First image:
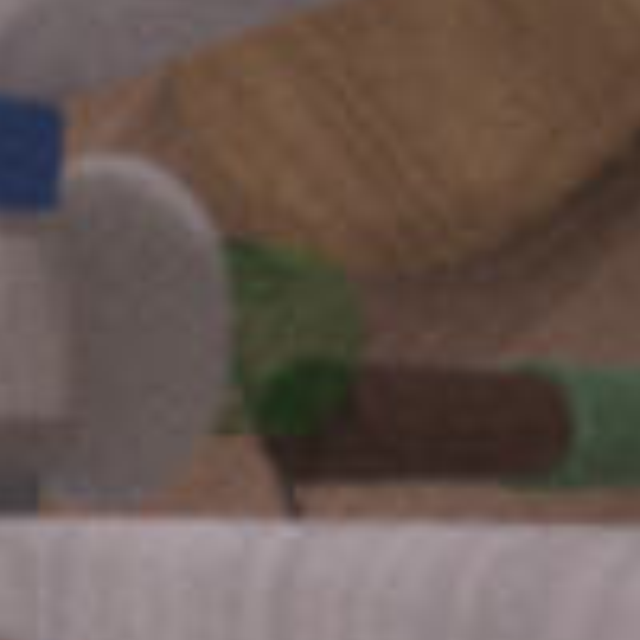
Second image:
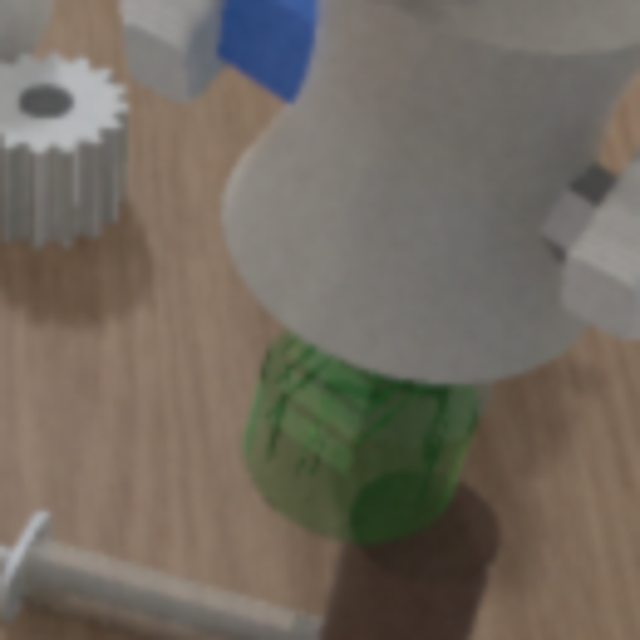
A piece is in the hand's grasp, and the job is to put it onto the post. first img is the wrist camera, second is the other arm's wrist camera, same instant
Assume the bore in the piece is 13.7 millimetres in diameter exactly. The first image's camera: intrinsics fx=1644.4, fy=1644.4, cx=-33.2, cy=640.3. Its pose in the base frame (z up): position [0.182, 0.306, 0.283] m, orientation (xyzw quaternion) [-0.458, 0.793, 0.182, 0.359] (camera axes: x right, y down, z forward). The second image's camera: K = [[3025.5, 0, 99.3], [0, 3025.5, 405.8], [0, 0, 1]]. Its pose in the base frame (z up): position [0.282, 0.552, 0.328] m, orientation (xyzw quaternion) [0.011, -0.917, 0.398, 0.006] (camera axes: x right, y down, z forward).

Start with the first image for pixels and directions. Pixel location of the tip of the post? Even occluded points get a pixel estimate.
[308, 421]
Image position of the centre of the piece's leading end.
[287, 340]
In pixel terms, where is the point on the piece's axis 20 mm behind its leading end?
[148, 336]
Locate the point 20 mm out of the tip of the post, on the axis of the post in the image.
[173, 418]
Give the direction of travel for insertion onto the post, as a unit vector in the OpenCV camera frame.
[0.75, -0.07, 0.66]
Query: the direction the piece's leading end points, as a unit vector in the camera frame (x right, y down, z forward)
[0.75, -0.10, 0.66]
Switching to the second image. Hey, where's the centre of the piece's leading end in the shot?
[349, 461]
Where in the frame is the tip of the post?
[424, 526]
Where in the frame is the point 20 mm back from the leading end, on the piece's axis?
[397, 297]
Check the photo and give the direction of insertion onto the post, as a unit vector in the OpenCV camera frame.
[-0.11, 0.67, 0.73]
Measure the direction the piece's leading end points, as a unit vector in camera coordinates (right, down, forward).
[-0.13, 0.66, 0.74]
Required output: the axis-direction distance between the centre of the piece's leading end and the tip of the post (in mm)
2.8
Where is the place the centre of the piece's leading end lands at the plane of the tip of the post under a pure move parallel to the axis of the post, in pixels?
[343, 483]
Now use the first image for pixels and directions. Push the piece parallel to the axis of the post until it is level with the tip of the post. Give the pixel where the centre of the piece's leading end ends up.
[304, 341]
